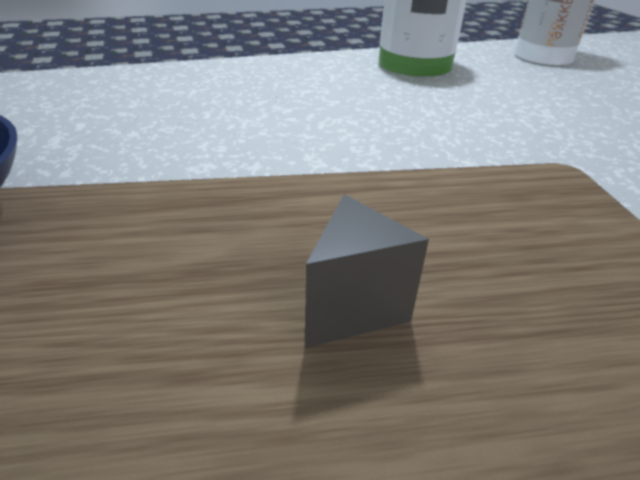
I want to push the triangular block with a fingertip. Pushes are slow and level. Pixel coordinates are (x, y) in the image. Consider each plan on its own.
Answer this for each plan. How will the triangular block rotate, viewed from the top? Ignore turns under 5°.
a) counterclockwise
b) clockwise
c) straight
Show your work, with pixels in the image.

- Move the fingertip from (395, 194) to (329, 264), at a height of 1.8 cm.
Center of mass: (355, 273)
Looking along the push, its line passes 1.1 cm right of the center of mass.
Pushing on the right turns it counterclockwise.
Answer: a

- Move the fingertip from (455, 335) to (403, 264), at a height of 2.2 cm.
Center of mass: (355, 273)
Looking along the push, its line passes 1.7 cm right of the center of mass.
Pushing on the right turns it counterclockwise.
Answer: a
